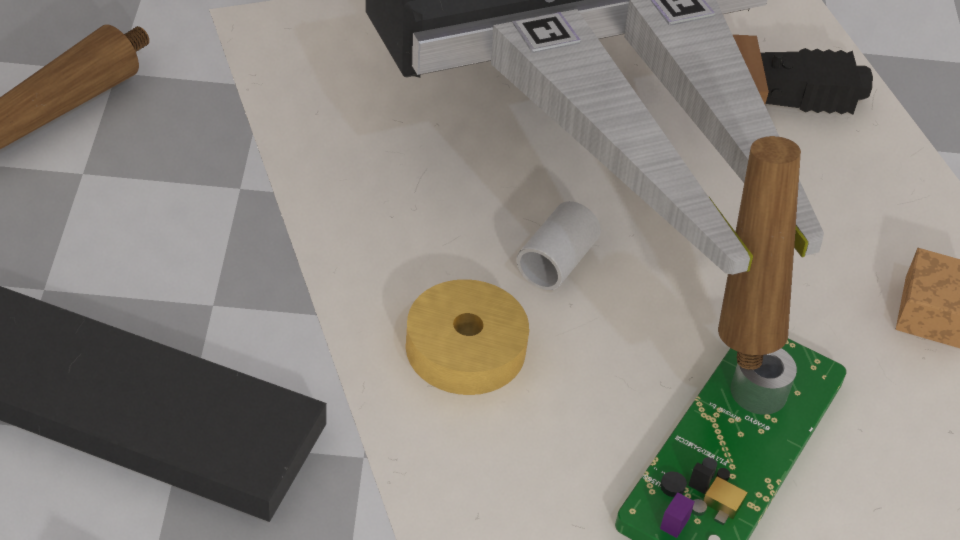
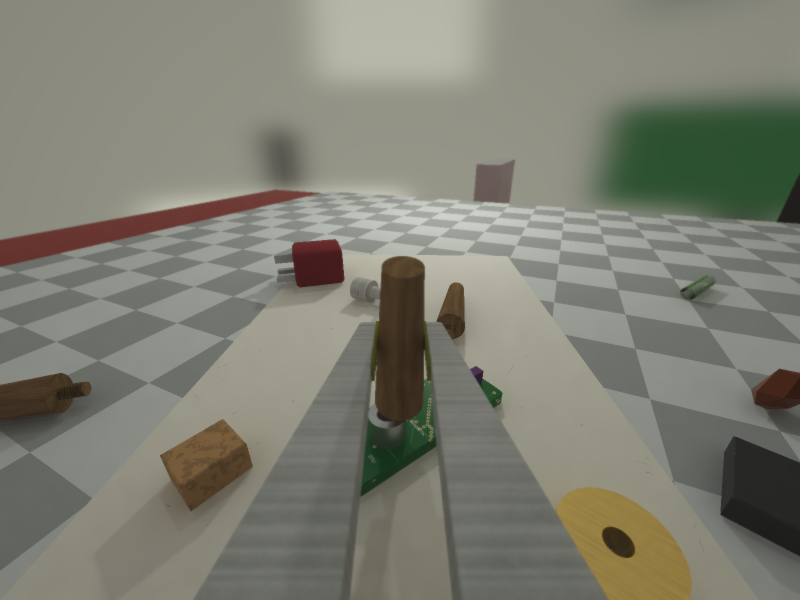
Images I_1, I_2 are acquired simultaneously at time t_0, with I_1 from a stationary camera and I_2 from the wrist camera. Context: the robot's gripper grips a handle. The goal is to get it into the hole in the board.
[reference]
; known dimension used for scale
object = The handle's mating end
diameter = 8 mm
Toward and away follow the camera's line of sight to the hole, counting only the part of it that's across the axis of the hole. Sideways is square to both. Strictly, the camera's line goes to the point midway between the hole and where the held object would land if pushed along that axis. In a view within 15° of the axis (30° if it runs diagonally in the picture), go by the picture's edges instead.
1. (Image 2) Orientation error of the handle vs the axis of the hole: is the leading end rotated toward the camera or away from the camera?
away
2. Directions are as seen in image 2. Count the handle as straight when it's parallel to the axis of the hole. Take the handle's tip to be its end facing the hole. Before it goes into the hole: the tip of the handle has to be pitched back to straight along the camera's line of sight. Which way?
Toward the lens
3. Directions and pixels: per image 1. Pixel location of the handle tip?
[749, 361]
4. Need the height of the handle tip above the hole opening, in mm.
1 mm
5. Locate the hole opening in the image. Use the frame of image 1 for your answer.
[767, 365]
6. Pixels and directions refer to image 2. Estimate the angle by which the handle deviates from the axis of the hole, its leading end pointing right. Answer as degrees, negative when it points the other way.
-1
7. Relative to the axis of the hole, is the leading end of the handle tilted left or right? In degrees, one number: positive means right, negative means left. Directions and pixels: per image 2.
-1
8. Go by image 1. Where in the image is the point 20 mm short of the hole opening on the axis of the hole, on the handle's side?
[781, 322]
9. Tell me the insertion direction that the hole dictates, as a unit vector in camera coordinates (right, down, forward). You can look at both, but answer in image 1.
[-0.08, 0.68, 0.73]
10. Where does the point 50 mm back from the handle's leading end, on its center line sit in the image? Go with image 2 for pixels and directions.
[401, 332]
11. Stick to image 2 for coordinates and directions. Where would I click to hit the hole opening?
[387, 413]
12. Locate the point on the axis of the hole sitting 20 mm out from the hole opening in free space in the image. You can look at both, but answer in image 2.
[386, 378]
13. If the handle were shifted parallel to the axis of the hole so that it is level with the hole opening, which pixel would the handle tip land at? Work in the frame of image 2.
[398, 417]
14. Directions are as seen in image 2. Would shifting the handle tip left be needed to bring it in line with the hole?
yes
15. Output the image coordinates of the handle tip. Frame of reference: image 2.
[398, 416]
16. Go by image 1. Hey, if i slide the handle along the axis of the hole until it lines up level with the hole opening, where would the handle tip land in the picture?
[748, 363]
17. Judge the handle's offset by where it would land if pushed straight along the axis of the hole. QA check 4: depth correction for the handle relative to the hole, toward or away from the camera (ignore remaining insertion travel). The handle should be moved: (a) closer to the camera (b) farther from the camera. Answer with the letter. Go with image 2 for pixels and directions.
b
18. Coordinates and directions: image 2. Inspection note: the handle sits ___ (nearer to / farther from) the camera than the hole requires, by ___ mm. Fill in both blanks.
Nearer to, 3 mm
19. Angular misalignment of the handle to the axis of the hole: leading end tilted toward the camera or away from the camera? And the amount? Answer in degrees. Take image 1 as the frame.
toward, 6°
